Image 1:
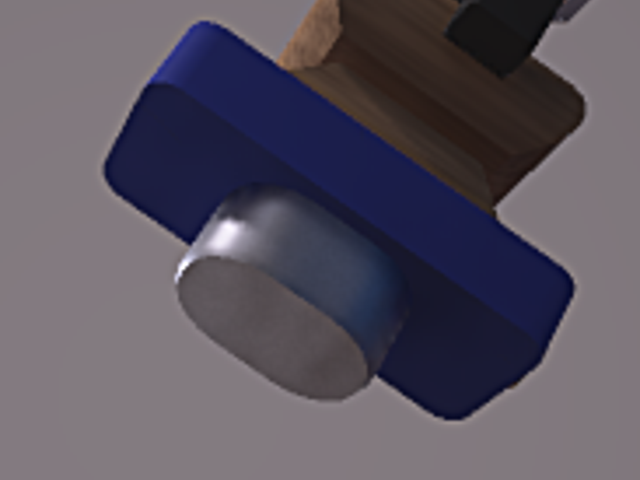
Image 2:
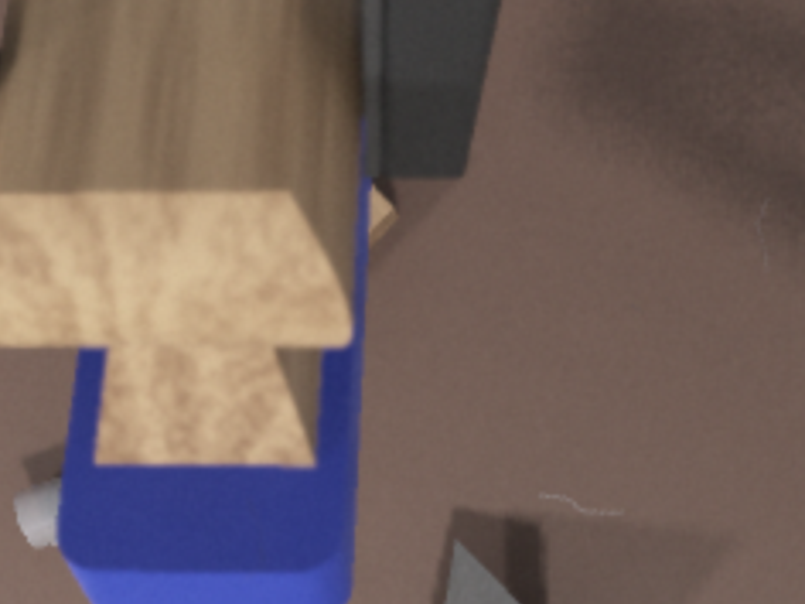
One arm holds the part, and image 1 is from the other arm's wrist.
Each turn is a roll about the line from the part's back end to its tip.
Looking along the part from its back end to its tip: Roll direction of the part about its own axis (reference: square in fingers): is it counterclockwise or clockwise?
clockwise
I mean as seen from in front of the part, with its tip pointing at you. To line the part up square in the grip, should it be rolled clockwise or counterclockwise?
clockwise
